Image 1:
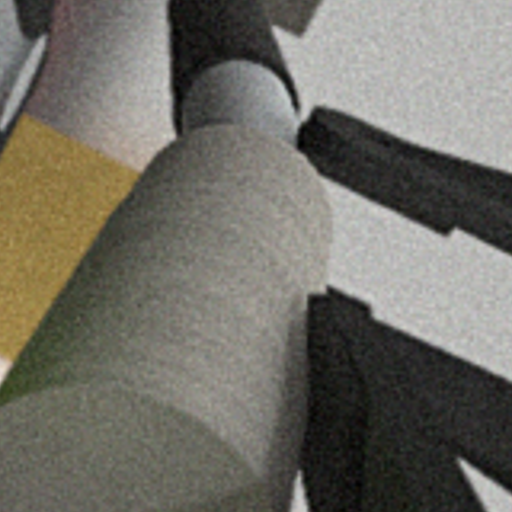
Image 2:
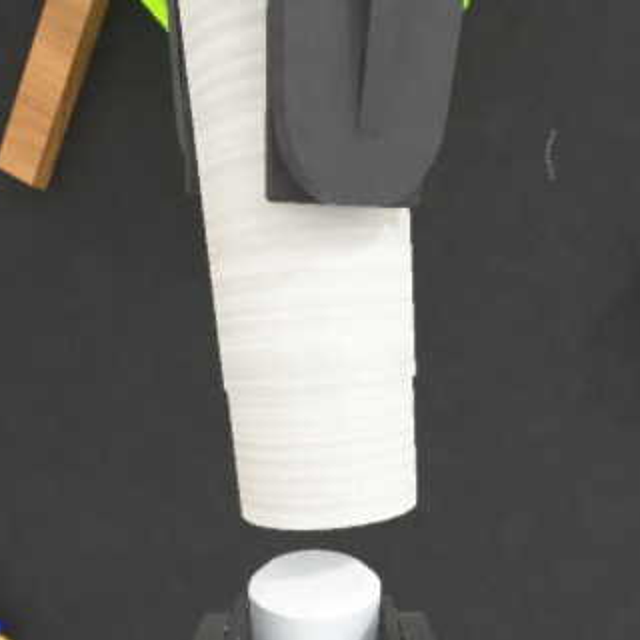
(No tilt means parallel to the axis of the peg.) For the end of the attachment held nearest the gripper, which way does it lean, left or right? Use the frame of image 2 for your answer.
left
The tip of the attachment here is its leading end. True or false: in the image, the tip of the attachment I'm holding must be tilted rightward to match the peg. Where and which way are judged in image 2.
False
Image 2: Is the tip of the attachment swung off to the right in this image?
Yes.
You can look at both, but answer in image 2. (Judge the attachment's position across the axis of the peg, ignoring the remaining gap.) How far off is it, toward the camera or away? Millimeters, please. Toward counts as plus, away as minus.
-7 mm
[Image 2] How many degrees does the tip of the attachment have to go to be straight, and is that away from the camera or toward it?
10°, away from the camera
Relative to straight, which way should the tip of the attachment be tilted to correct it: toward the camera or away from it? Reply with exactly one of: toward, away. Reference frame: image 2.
away
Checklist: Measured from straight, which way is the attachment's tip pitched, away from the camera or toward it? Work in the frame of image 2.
The tip is pitched 10° toward the camera.
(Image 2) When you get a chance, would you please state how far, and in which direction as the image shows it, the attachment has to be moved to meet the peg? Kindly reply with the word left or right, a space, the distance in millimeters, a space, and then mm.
left 2 mm
